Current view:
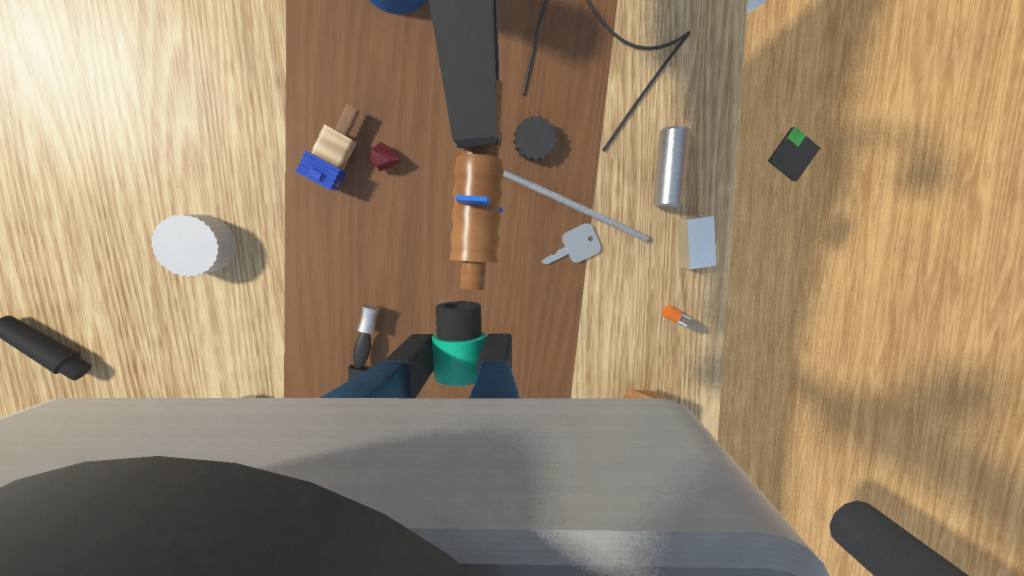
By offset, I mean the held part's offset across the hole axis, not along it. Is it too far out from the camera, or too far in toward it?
Too far out from the camera, 3 mm.
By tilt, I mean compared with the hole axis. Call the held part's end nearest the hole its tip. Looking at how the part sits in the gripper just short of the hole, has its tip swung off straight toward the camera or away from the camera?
Its tip has swung 5.1° toward the camera.
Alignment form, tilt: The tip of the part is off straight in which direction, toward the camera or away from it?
The tip is off straight by 5.1° toward the camera.
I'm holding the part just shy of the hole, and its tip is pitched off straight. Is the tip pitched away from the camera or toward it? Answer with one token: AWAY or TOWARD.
TOWARD
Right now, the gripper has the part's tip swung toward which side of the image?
Left
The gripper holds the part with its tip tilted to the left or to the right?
The tip is tilted to the left.
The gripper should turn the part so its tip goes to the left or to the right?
So the tip goes to the right.
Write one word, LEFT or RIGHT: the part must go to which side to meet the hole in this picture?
LEFT
